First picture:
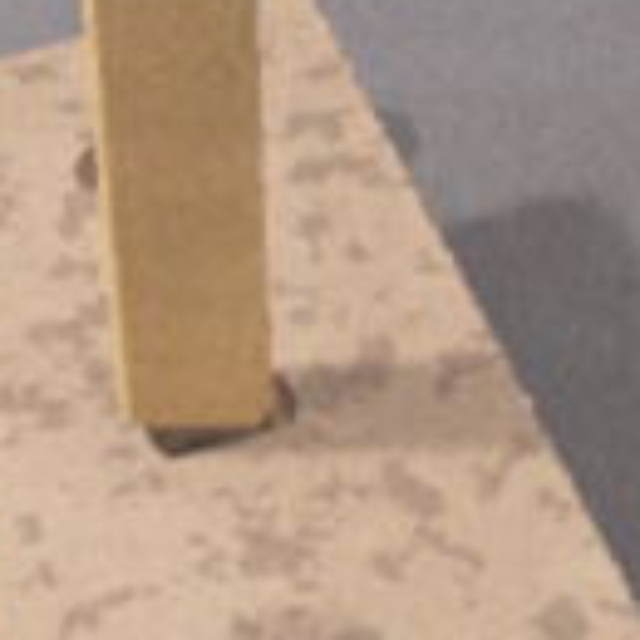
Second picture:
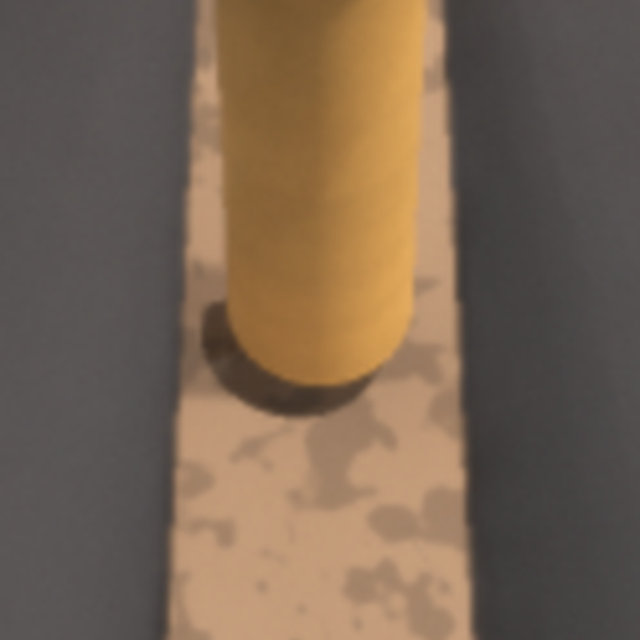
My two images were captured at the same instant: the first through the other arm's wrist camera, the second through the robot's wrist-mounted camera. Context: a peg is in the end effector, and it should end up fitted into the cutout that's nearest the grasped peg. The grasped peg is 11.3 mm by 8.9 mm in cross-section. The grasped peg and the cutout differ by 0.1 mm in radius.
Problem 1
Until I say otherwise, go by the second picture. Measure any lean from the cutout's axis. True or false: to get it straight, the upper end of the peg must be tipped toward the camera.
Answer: False
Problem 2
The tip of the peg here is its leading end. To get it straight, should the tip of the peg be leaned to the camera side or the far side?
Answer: Lean it 1.9° to the camera side.
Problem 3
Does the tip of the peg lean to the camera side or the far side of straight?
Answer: It leans to the far side, by 1.9°.
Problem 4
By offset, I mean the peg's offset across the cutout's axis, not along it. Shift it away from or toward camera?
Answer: Toward
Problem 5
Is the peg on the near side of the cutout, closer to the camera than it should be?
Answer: No
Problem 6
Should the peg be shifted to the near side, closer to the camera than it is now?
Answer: Yes
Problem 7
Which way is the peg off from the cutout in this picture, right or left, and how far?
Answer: Right, 1.3 mm
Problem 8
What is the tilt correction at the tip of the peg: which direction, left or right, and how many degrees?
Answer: Left, 4.8°
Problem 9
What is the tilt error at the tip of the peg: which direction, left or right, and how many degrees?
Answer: Right, 4.8°
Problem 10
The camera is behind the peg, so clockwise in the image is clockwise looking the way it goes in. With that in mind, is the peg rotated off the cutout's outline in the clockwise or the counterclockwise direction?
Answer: It's rotated off in the clockwise direction.
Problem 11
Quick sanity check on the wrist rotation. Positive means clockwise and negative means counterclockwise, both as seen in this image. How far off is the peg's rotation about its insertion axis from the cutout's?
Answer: 18.6°
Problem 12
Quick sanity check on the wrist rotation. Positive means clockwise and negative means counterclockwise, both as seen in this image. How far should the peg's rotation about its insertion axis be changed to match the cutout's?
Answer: -18.6°
